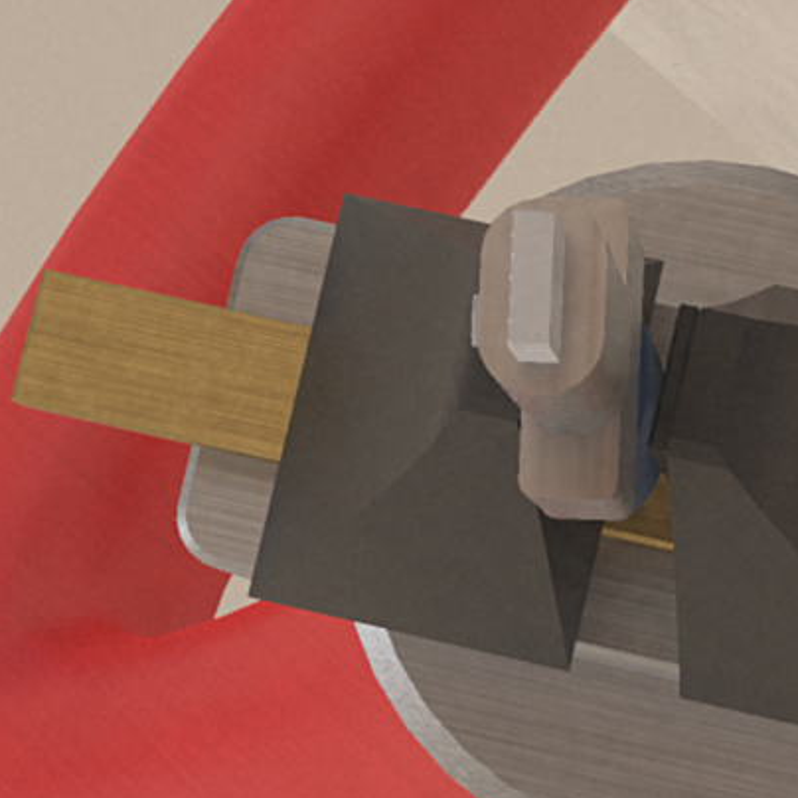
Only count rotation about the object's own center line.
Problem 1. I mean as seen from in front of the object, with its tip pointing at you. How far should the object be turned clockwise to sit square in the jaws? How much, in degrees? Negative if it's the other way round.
11
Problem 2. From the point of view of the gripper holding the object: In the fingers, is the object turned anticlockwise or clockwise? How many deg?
clockwise, 11°
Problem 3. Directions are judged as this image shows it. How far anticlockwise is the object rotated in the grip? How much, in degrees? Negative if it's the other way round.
11
